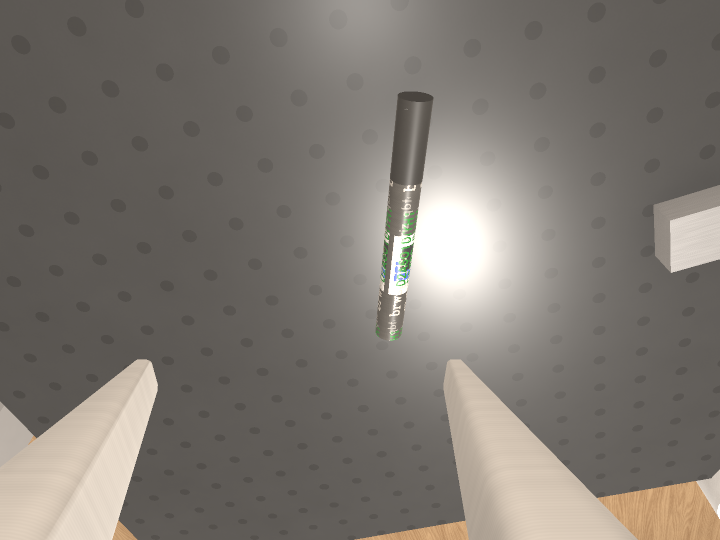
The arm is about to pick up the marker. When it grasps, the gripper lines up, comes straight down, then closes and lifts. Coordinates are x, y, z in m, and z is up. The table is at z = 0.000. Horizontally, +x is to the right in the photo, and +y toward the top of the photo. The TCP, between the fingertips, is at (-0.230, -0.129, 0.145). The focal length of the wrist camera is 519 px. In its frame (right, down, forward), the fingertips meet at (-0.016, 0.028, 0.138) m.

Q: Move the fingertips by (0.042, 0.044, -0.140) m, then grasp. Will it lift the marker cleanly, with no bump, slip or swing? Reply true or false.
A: false

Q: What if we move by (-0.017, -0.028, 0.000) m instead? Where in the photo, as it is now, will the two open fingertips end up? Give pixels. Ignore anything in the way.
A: (118, 441) and (380, 439)

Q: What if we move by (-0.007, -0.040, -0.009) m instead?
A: (168, 441) and (406, 439)
